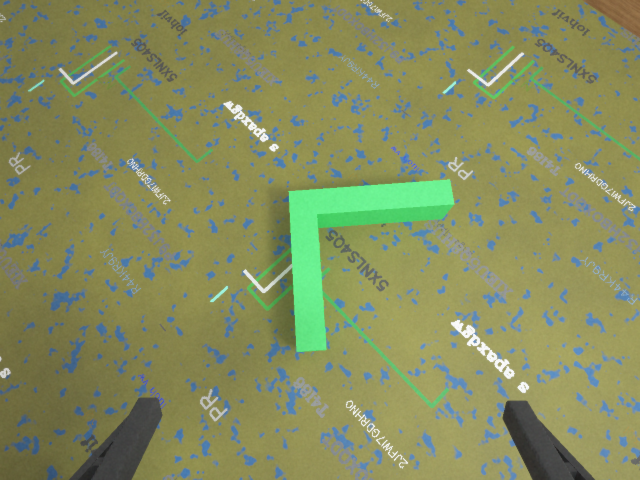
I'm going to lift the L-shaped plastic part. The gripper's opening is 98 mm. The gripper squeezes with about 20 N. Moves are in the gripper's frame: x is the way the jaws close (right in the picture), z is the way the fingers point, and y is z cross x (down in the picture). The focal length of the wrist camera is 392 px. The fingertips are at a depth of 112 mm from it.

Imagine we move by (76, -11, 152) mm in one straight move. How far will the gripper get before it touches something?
About 154 mm

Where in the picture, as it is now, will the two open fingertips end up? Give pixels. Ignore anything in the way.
(372, 203) and (530, 202)

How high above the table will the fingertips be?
15 mm
